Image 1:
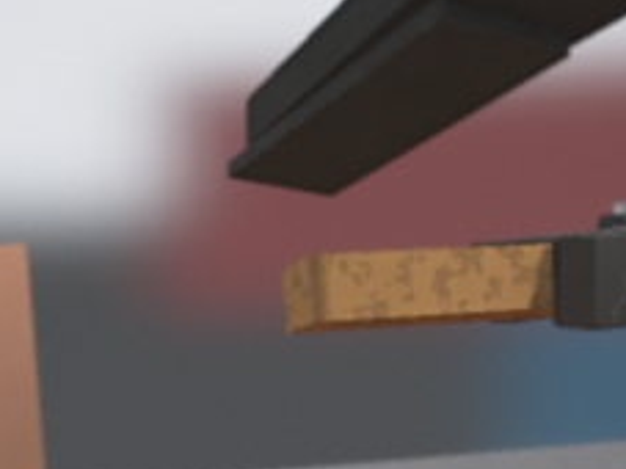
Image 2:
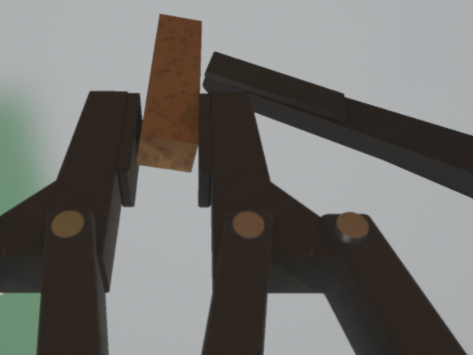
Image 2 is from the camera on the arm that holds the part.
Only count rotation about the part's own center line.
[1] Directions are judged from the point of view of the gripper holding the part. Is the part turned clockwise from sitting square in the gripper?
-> Yes

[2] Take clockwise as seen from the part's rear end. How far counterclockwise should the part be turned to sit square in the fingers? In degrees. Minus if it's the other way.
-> 10.3

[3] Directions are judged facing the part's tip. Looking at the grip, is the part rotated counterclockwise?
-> Yes
